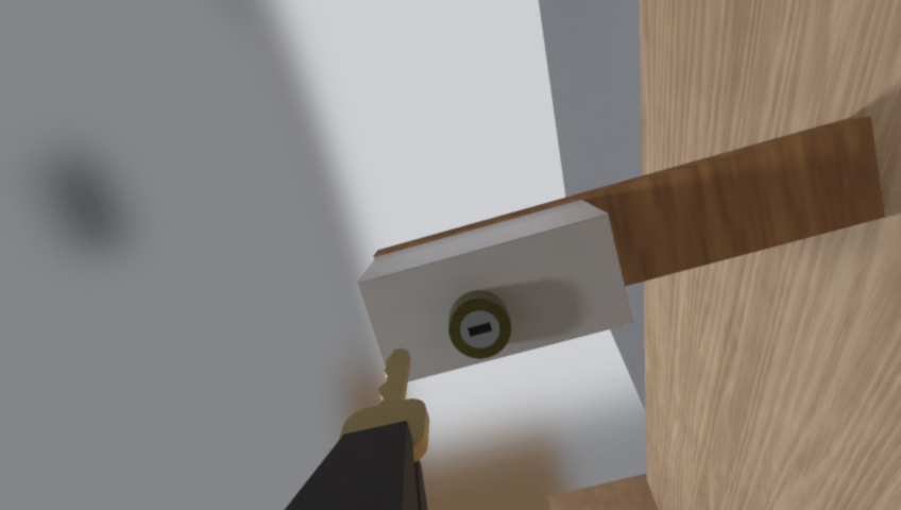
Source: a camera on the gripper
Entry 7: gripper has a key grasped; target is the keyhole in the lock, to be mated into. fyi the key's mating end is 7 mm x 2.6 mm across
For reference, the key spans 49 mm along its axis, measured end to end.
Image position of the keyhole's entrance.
(479, 329)
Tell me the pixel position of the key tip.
(398, 352)
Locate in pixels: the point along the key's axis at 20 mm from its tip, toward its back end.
(392, 389)
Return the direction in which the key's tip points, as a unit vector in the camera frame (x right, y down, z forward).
[0.00, -0.32, 0.95]
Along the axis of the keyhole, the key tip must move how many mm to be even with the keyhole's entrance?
22.1 mm
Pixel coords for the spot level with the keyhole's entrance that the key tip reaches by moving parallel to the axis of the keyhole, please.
(406, 327)
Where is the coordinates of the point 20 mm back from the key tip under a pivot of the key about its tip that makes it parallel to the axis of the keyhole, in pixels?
(390, 381)
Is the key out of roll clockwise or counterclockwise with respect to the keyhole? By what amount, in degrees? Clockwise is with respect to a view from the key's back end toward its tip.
2.1 degrees clockwise
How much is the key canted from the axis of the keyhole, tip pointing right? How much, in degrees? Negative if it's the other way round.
-2.0
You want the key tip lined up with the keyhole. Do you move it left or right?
Right
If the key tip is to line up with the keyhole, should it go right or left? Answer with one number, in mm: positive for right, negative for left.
24.3
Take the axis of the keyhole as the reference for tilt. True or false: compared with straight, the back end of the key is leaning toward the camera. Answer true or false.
false
